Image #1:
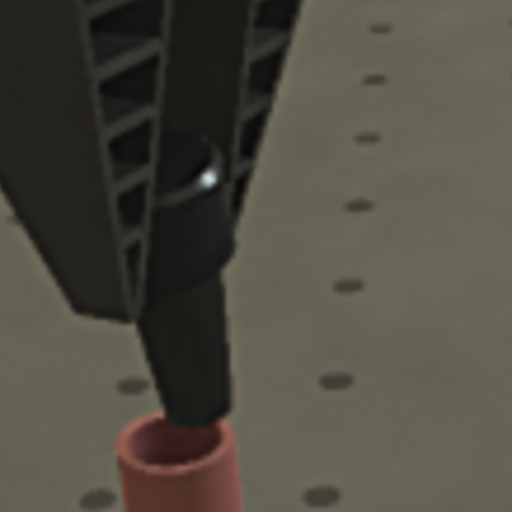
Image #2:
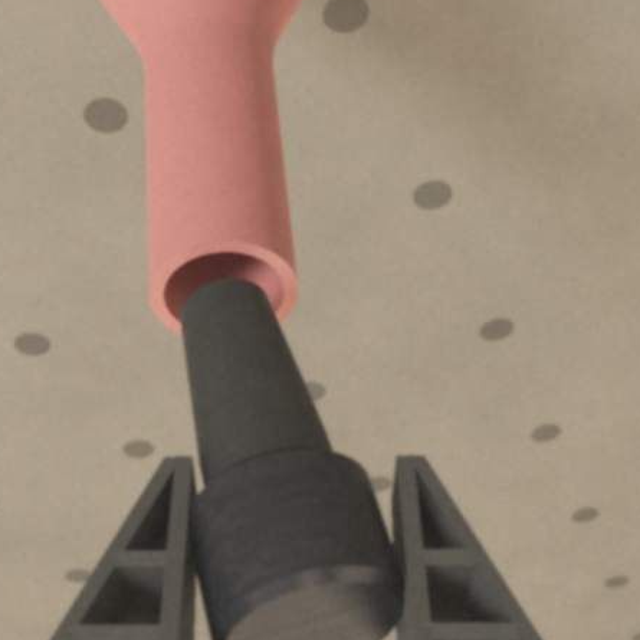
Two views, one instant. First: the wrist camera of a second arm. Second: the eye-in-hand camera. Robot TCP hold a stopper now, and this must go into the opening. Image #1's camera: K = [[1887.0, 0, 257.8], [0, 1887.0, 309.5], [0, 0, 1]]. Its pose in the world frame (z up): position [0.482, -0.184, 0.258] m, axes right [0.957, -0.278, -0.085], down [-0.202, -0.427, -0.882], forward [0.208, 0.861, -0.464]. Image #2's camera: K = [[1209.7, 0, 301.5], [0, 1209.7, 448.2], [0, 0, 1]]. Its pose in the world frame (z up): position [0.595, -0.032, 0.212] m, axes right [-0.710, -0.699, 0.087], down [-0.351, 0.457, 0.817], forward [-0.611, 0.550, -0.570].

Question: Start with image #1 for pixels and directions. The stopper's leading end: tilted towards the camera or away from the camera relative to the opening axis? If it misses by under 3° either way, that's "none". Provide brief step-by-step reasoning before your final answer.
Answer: If it were straight, the stopper would be seen about 60° from end-on
It's seen about 52° from end-on
Its rear end leans 60 - 52 = 8° towards the camera, so its leading end points away from the camera
=> Away
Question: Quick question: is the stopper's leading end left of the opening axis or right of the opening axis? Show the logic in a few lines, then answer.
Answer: Leading end at (198, 406), opening at (175, 439)
Gap along the axis ≈ 6.6 mm
Pushed straight in, it lands at (203, 446)
Its miss has a component of 27.0 px right
Scale that way ≈ 7.07 px/mm
Offset = 27.0 / 7.07 = 3.8 mm
=> Right
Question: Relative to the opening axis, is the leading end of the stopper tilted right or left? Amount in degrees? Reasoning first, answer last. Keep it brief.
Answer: Leading end at (198, 406)
30 mm back along its center line: (163, 228)
If it were straight, that would be at (175, 211)
The difference has a component of 14.7 px left
At about 7.63 px/mm, that's 14.7 / 7.63 = 1.9 mm
Its rear end leans asin(1.9 / 30) = 4° that way, so its leading end points right
=> 4° right
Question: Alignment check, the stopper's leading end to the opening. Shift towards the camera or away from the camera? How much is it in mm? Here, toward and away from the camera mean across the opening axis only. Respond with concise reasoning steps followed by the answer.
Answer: Image #1: leading end at (198, 406), opening at (175, 439)
Image #2: leading end at (224, 311), opening at (224, 294)
Let g be the gap along the axis, d the offset away from image #1's camera, and s the offset to the right in image #1
s ≈ 3.8 mm
In image #1 it looks 4.3 mm out along the axis: 0.85 g + 0.52 d = 4.3
In image #2 it looks -0.1 mm across the axis (right is positive): -0.82 d - 0.58 s = -0.1
Solving: g = 6.6 mm, d = -2.6 mm
=> 2.6 mm away
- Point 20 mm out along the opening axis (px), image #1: (159, 316)
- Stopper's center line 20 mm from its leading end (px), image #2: (265, 456)
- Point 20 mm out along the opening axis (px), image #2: (233, 436)
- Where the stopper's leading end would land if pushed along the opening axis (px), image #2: (221, 266)
